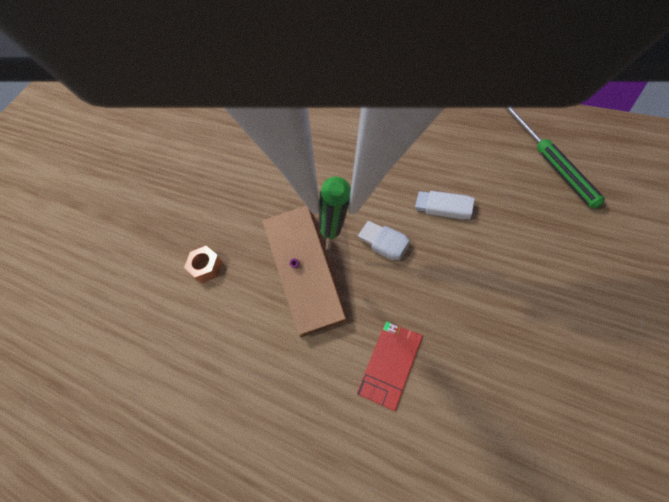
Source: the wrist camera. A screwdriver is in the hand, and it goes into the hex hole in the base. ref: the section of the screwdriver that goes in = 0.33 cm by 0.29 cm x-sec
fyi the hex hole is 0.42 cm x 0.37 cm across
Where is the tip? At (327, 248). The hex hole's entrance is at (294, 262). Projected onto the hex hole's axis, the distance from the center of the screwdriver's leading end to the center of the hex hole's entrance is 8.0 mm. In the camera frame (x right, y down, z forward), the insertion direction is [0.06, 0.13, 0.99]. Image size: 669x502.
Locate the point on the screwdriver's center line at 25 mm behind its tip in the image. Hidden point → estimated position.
(328, 241)
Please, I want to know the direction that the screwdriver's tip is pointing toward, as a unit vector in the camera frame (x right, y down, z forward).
[-0.04, 0.17, 0.99]
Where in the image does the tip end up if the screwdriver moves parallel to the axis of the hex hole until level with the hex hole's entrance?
(328, 249)
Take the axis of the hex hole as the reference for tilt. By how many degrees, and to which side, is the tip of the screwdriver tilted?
5° to the left
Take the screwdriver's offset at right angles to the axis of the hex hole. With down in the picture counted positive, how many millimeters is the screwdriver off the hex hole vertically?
-9.8 mm
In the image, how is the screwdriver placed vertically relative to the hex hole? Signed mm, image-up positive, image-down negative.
+9.8 mm
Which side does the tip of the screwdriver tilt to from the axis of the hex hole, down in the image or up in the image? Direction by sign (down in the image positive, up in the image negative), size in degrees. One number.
+2
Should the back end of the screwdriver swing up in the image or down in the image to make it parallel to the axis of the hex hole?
Down
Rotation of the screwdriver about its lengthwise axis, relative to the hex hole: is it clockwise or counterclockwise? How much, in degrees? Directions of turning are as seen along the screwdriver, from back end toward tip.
Hard to tell from this view: somewhere between 65 deg clockwise and 13 deg clockwise. A closer look or another angle would help.
